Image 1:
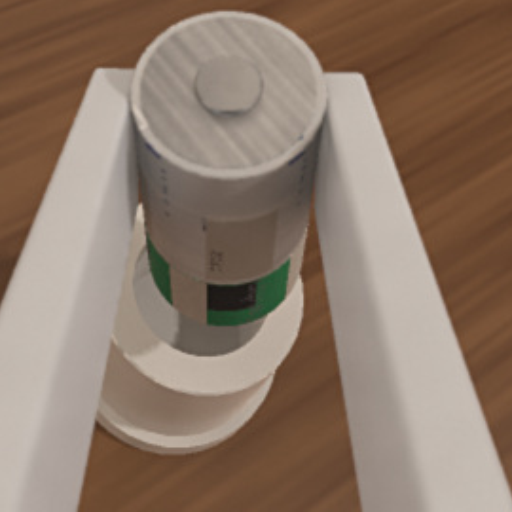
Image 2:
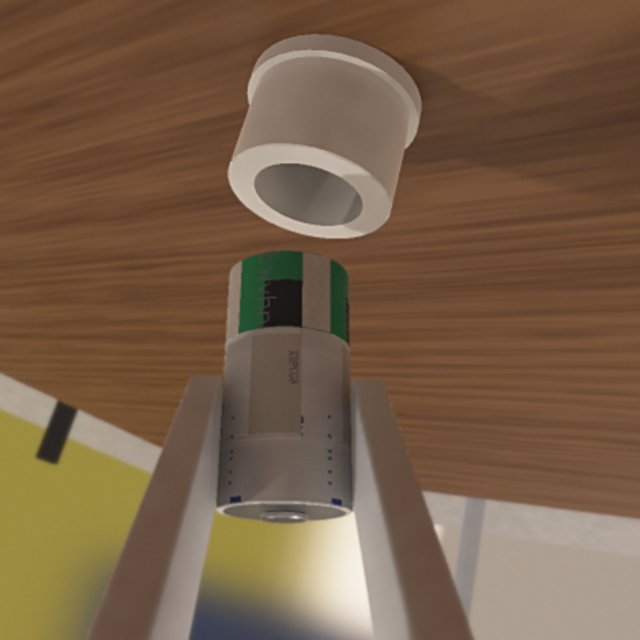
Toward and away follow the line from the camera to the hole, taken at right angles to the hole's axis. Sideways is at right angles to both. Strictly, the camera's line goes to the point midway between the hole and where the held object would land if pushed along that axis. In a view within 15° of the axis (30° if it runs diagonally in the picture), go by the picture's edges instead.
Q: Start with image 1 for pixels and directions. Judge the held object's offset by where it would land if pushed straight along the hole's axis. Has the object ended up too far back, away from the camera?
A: No
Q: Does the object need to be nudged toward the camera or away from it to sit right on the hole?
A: Away from it
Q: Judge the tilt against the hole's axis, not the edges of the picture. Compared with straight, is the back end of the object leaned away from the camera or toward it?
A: Toward the camera
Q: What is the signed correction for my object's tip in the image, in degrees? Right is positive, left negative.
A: -12°
